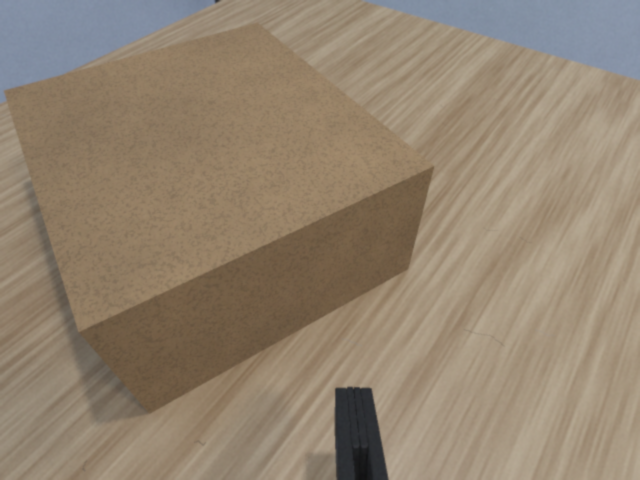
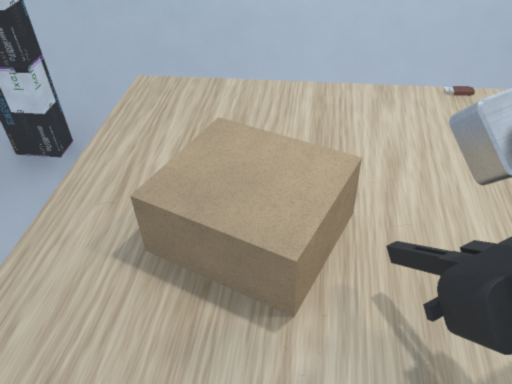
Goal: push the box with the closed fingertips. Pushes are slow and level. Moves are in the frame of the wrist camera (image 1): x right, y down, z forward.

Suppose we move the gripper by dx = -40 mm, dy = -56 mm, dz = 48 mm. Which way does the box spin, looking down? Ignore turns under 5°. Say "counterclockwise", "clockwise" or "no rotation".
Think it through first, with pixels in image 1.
The push goes from [352, 407] to [252, 237].
In image 1, it goes mostly up.
The center of mass is at [213, 182]. Projected to the push's height, it's at [207, 161].
The push's line passes through the center of mass.
Pushing up, through the center of mass, slides it with almost no turn.
Answer: no rotation

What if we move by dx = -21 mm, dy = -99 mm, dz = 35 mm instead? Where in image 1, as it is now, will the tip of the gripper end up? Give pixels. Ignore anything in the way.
[296, 133]

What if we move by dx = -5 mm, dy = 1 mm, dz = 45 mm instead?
[334, 368]
